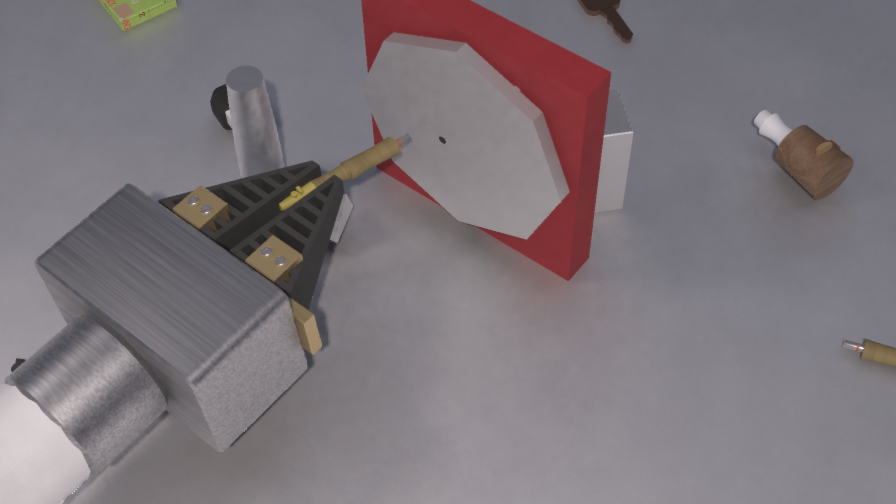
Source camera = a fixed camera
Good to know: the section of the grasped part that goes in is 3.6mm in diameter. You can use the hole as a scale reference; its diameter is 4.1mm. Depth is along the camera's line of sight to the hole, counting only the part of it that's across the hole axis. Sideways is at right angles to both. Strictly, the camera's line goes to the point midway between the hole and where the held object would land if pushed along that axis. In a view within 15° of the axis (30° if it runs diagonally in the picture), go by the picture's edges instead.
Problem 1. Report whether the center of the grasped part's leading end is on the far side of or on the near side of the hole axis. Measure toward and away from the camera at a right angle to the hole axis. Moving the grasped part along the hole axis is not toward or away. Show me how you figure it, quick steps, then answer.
Tip at x=409, y=137, hole at x=442, y=140
Gap along the axis ≈ 7.0 mm
Pushed straight in, it lands at x=418, y=128
Its miss has a component of 8.8 px to the far side
Scale that way ≈ 1.13 px/mm
Offset = 8.8 / 1.13 = 7.8 mm
Final answer: Far side
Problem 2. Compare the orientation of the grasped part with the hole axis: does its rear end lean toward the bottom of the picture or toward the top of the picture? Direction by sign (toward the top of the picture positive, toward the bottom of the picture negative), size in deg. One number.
14
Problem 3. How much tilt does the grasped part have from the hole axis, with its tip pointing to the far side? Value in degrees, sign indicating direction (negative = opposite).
-6
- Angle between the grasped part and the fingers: 13°
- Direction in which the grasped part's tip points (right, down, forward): [0.80, -0.47, 0.38]
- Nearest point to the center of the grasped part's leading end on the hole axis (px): x=433, y=149
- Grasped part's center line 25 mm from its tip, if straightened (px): x=374, y=170
